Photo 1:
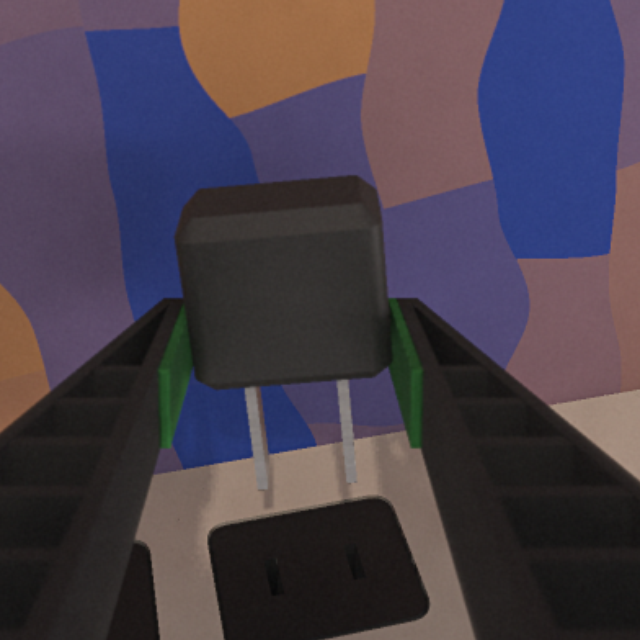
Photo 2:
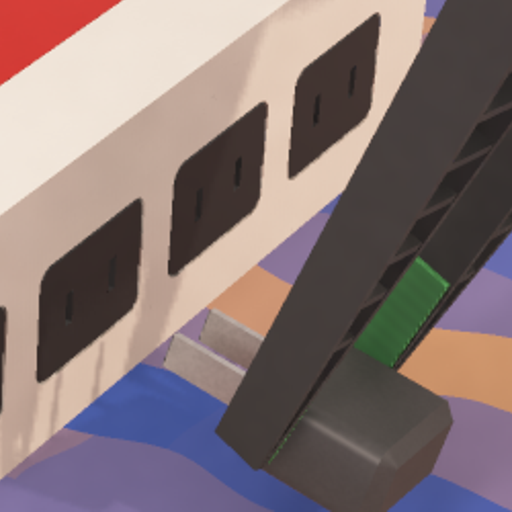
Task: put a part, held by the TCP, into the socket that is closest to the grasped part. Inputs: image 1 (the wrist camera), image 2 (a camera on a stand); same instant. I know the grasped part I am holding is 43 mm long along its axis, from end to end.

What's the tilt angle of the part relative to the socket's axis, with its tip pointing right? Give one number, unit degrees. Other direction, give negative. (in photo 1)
4
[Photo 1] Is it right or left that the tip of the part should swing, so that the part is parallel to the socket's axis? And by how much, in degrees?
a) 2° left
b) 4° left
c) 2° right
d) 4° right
b
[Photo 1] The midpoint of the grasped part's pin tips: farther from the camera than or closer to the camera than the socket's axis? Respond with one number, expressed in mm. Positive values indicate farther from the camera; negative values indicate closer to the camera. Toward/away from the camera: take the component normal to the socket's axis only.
0.4
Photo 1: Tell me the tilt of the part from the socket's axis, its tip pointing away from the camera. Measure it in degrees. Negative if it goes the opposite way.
-9
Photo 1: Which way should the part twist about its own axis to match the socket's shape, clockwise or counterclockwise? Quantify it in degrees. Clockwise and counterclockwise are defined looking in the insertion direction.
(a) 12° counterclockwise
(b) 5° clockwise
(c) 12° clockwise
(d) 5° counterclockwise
a
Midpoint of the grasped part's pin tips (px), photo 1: (307, 474)
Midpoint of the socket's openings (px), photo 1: (314, 568)
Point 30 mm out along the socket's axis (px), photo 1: (309, 419)
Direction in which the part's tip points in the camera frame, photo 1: [0.10, 0.94, 0.33]
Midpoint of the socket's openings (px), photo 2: (90, 291)
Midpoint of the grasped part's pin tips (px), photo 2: (187, 335)
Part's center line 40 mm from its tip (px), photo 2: (396, 459)
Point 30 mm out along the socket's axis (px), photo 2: (241, 359)
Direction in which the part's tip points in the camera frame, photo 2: [-0.77, -0.45, 0.46]
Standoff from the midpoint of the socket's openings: 19.2 mm
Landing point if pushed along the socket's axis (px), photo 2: (92, 292)
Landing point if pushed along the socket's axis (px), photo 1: (310, 566)
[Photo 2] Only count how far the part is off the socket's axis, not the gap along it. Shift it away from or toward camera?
Toward
